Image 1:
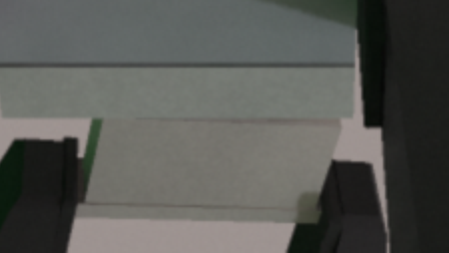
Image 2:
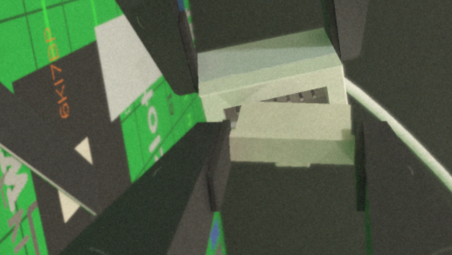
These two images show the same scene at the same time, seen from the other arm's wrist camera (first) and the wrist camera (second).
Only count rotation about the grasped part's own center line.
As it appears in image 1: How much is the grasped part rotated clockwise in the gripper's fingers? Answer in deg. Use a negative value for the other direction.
-2.5

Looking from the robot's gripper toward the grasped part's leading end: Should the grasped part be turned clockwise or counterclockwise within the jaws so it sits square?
Counterclockwise
